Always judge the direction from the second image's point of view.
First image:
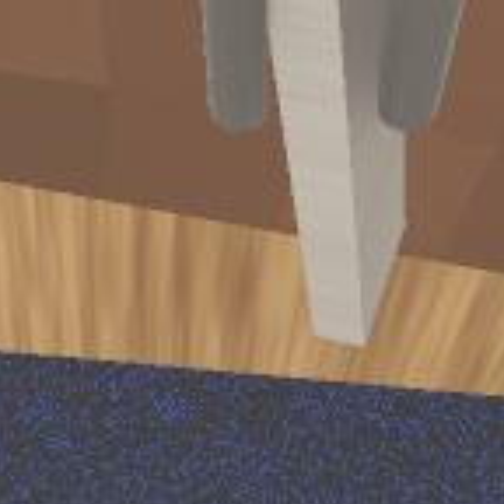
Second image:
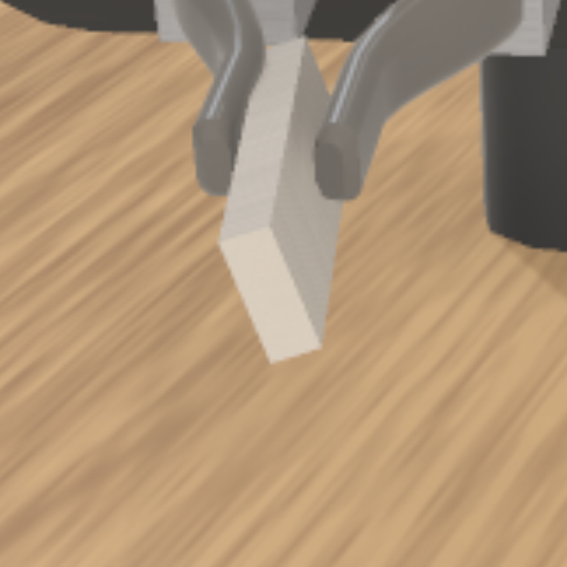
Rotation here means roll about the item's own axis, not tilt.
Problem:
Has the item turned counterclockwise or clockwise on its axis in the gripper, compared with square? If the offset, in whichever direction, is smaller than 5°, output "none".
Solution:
Counterclockwise

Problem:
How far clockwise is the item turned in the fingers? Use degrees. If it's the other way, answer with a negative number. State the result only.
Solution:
-18.3
